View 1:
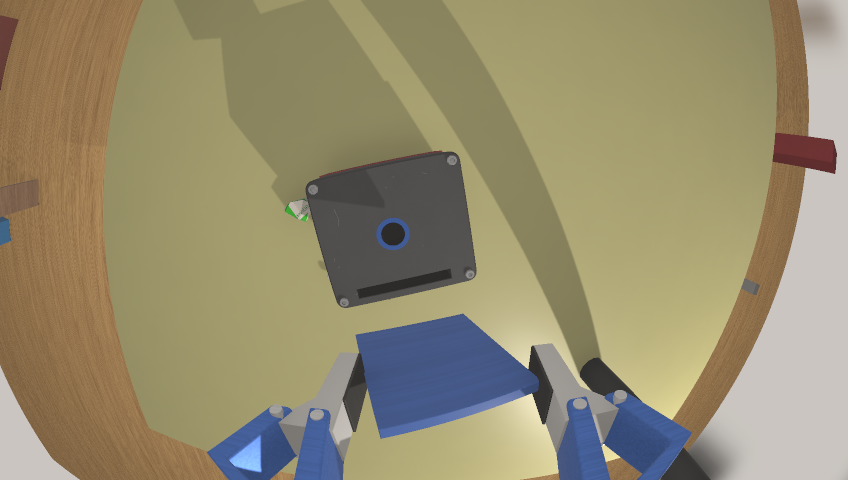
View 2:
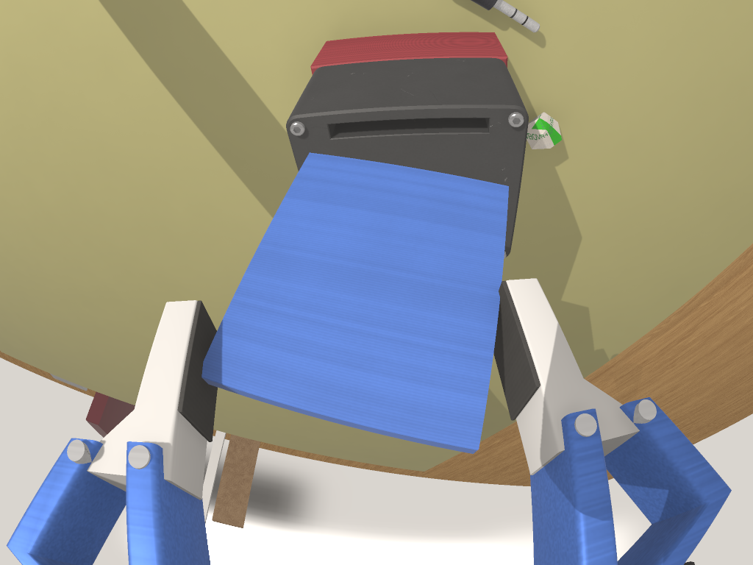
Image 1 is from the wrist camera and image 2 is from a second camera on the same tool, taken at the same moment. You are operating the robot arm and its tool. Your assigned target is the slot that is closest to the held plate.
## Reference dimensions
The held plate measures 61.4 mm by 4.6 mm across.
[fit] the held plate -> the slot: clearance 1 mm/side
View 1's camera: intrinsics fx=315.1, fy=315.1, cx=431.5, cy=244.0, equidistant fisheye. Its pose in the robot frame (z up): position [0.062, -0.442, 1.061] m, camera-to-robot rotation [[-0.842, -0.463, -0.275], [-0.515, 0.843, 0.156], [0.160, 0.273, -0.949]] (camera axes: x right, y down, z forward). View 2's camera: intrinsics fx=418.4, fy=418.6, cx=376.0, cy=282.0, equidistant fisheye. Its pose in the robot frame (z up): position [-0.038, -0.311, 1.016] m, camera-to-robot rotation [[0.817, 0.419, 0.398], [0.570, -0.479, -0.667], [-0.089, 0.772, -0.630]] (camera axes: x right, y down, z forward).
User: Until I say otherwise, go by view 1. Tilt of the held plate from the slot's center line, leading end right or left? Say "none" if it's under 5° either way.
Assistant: left

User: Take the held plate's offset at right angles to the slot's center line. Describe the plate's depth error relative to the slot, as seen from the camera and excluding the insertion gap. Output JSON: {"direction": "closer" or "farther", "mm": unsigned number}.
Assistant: {"direction": "farther", "mm": 8.3}

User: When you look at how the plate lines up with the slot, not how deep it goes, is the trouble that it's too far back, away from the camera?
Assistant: Yes

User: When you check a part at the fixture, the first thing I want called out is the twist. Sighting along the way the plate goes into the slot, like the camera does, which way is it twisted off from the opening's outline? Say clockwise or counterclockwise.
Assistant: clockwise

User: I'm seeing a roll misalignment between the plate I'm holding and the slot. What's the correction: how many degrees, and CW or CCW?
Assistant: 7° CCW
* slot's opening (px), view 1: [404, 284]
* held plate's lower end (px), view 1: [411, 328]
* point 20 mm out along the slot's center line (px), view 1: [406, 297]
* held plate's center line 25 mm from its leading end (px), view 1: [424, 348]
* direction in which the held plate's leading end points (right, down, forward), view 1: [-0.31, -0.16, 0.94]
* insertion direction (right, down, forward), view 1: [-0.16, -0.27, 0.95]
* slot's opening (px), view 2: [408, 127]
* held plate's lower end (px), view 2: [406, 172]
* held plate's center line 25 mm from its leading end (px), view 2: [387, 233]
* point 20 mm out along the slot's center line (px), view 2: [406, 154]
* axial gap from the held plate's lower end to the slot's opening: 42.5 mm
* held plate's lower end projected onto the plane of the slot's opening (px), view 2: [410, 108]
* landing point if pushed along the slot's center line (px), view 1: [405, 295]

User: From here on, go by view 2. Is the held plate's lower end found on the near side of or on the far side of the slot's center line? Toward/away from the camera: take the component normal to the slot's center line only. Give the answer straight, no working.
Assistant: near side
